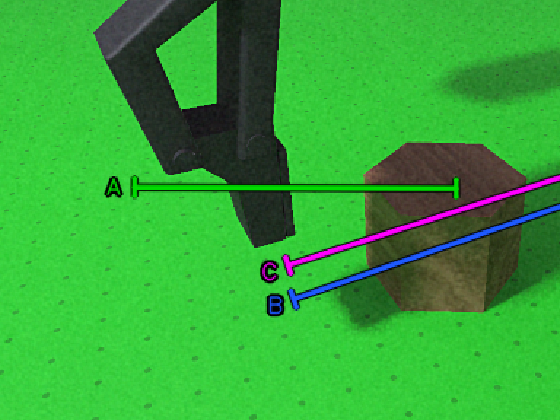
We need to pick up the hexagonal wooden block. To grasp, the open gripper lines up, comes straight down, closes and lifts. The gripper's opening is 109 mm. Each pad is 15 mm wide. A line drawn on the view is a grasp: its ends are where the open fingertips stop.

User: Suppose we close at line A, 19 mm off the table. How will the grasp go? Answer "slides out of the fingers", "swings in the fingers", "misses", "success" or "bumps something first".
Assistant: bumps something first
